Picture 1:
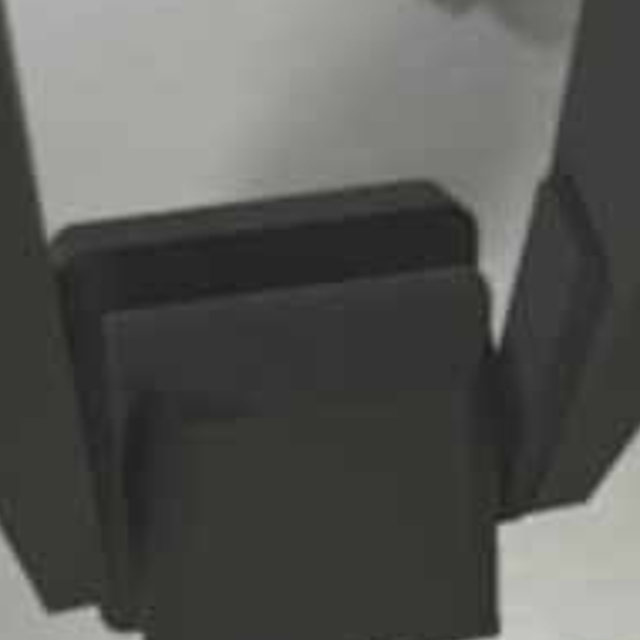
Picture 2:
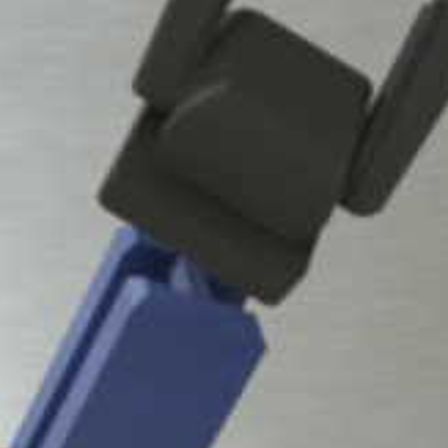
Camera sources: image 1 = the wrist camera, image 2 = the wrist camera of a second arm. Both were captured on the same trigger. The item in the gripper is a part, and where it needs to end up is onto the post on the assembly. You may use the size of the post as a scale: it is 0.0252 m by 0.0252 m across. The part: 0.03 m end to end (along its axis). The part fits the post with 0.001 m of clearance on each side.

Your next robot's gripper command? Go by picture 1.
Tilt the part's rear end 8.6° left and 19.5° up in the image, pivoting on its leading end. Twist it 16.8° counterclockwise, as seen from its rear end. Move the part 4 mm right. Then push it straight on.

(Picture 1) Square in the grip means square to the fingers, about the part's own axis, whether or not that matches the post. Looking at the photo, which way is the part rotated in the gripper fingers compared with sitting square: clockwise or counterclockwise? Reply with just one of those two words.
clockwise

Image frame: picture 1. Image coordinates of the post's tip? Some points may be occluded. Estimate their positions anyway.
(300, 390)

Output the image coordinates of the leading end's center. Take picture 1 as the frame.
(264, 388)

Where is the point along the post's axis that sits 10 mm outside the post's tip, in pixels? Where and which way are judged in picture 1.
(307, 392)

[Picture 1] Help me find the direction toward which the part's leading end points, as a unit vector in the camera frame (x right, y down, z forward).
[-0.17, -0.37, 0.91]

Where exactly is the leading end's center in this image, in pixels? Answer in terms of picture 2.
(214, 189)

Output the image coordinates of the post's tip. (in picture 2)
(195, 276)

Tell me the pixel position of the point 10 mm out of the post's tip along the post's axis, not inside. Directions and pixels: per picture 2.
(220, 231)

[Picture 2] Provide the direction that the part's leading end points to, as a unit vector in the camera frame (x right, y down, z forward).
[-0.39, 0.59, 0.70]

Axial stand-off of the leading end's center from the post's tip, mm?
16 mm

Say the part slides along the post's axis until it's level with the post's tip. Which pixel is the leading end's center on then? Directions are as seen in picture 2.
(175, 263)

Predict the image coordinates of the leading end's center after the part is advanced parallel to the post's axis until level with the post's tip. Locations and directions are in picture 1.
(257, 384)

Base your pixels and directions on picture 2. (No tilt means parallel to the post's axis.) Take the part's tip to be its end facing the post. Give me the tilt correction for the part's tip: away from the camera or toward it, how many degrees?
Toward the camera, 20.0°
